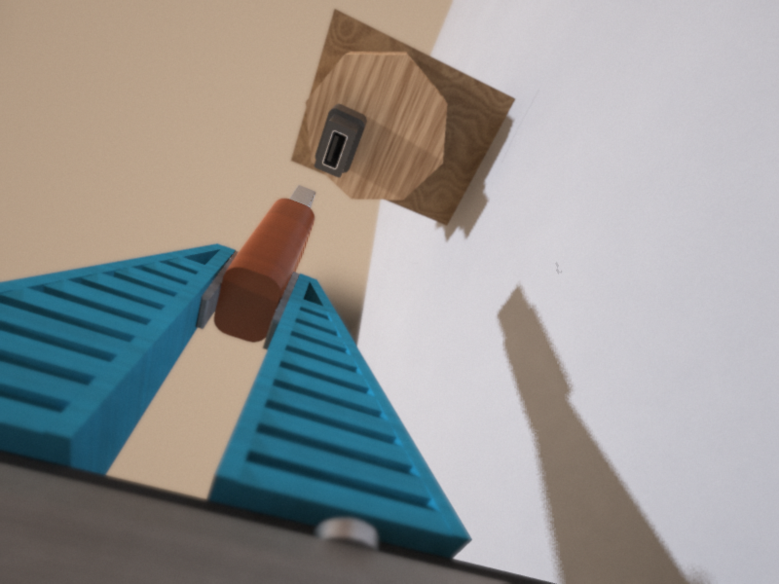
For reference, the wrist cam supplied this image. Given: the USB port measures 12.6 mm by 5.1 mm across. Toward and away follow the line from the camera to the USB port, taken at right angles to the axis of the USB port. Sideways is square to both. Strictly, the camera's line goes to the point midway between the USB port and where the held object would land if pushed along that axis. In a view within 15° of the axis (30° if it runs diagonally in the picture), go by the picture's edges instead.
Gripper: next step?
It's lined up and straight, so guide it straight in.
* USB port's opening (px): (334, 150)
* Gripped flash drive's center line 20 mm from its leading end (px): (280, 246)
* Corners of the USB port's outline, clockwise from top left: (333, 130), (346, 136), (335, 168), (322, 163)
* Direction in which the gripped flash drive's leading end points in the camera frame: [0.02, -0.54, 0.84]
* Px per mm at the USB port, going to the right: 2.8
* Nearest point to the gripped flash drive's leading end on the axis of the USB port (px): (300, 210)
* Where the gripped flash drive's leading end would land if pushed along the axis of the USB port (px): (334, 150)
